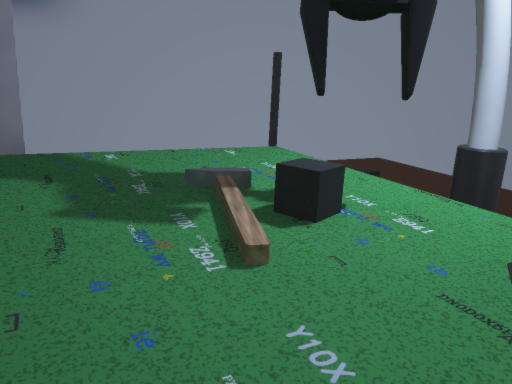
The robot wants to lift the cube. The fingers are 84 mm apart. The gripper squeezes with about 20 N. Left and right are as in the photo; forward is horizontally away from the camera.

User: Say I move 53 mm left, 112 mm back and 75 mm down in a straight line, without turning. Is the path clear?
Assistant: Yes
